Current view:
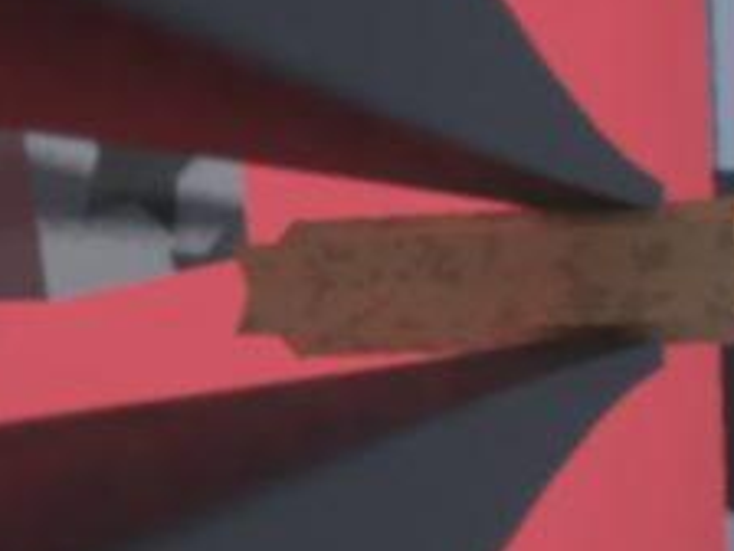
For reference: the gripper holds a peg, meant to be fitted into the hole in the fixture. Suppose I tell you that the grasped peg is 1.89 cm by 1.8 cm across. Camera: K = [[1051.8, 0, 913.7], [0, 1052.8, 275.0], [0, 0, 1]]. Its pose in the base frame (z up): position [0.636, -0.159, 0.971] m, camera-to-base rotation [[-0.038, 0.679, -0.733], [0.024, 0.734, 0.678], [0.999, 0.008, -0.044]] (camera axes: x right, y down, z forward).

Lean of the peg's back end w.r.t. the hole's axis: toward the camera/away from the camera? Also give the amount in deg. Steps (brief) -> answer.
If it were straight, the peg would be seen about 56° from end-on
It's seen about 51° from end-on
Its back end leans 56 - 51 = 5° toward the camera, so its leading end points away from the camera
=> Toward, 5 deg
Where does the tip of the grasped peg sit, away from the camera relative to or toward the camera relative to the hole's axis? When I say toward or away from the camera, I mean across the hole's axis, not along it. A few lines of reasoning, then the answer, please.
Leading end at (278, 289), hole at (146, 148)
Gap along the axis ≈ 10.2 mm
Pushed straight in, it lands at (204, 289)
Its miss has a component of 54.1 px away from the camera
Scale that way ≈ 5.74 px/mm
Offset = 54.1 / 5.74 = 9.4 mm
=> Away
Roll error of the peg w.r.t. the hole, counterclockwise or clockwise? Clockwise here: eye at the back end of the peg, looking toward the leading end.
Clockwise
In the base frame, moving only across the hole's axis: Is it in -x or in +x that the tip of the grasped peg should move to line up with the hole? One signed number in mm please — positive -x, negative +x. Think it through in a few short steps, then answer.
Move down in the image ≈ -18.2 mm, along [0.64, 0.77, 0.00]
Move away from the camera ≈ -9.4 mm, along [-0.77, 0.64, 0.00]
x: -18.2 × 0.64 + -9.4 × -0.77 = -4.4 mm
=> 4.4
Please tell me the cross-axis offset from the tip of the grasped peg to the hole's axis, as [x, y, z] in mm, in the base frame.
[-4.5, -20.0, 0.0]
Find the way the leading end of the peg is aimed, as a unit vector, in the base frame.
[-0.03, 0.10, -0.99]
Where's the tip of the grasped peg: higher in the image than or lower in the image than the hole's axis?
Lower
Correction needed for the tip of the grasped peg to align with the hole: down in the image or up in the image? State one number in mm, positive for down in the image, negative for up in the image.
-18.2
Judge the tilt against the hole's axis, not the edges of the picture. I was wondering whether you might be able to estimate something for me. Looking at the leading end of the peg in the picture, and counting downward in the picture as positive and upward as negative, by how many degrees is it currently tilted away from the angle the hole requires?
+3°
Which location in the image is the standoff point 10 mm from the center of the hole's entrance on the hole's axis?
(224, 148)
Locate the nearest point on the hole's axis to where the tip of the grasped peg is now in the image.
(226, 148)
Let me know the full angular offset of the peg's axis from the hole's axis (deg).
6 deg
